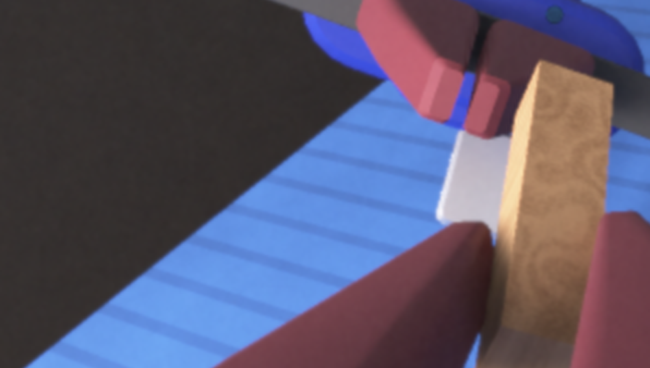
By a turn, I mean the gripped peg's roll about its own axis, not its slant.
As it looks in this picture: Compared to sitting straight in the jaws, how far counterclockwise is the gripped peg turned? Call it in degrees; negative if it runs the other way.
-27
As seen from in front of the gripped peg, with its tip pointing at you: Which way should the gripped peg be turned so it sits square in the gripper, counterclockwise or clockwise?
clockwise
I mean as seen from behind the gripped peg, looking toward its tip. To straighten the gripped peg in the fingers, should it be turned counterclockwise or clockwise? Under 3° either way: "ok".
counterclockwise
